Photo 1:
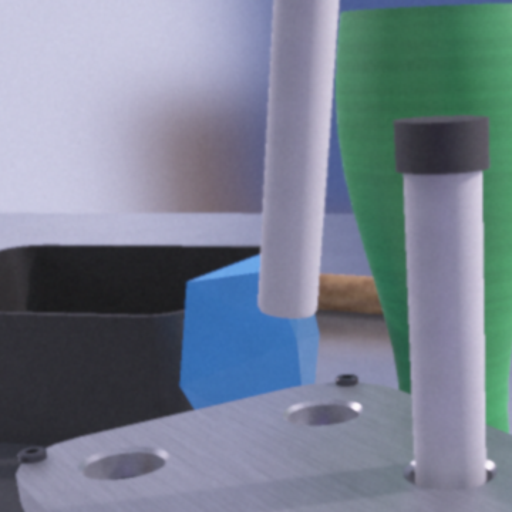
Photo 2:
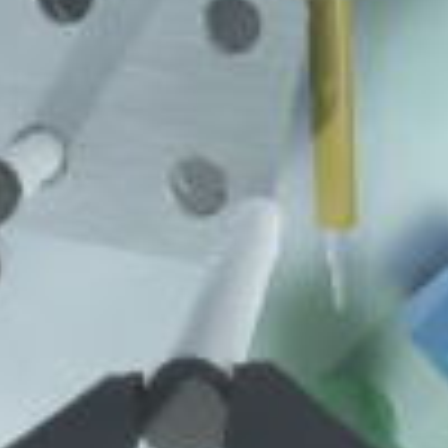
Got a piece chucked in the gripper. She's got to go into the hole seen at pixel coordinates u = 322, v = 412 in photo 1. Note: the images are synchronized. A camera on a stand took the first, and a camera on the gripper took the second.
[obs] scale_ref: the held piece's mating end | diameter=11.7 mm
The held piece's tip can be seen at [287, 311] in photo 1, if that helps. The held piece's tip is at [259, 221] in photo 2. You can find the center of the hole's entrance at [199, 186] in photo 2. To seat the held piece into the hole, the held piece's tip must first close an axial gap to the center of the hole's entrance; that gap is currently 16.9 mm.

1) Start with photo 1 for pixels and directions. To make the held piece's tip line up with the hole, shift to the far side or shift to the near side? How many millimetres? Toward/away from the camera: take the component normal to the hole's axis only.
14.7 mm to the near side

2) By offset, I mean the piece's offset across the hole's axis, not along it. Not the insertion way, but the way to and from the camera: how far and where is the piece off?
14.7 mm too far from the camera

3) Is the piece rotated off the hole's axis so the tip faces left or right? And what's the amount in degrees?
8 deg left

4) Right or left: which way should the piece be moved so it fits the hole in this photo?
right
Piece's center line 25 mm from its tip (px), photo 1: [294, 184]
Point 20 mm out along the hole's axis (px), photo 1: [315, 311]
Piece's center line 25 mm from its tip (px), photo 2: [246, 255]
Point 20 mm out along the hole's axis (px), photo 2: [193, 200]
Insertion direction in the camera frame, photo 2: [0.00, -0.31, 0.95]
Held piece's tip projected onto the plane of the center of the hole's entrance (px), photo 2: [260, 207]
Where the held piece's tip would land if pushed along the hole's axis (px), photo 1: [293, 391]

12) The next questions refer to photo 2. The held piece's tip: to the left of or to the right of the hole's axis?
Right

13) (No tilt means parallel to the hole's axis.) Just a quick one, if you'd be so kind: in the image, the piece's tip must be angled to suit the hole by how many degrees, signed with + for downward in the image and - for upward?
+5°
